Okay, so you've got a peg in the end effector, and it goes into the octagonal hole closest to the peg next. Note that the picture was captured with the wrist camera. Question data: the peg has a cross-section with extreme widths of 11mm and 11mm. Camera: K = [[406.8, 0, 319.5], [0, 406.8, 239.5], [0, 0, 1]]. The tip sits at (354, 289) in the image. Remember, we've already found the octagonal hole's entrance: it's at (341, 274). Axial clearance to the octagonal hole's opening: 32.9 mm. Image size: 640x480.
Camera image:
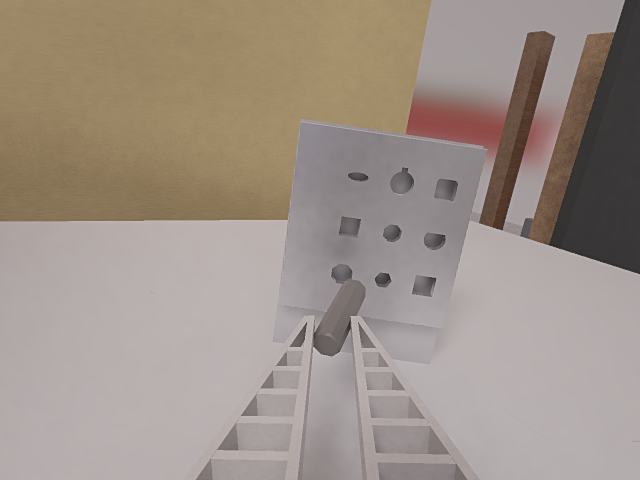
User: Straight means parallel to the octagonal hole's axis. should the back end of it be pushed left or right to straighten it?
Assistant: right

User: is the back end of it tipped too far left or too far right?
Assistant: left

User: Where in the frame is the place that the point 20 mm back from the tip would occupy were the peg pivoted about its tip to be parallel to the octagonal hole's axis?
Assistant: (356, 307)

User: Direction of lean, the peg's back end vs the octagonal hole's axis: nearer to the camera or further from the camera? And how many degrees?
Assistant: 9 degrees further

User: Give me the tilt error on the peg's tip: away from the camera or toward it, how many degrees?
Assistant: Toward the camera, 9°

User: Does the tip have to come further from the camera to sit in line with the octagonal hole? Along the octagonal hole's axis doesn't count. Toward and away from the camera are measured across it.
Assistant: Yes

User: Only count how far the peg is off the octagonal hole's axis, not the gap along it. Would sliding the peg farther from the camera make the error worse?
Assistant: No

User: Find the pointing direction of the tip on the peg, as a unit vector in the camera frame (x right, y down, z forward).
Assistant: [0.34, -0.42, 0.84]

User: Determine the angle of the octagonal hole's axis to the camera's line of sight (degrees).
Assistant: 20
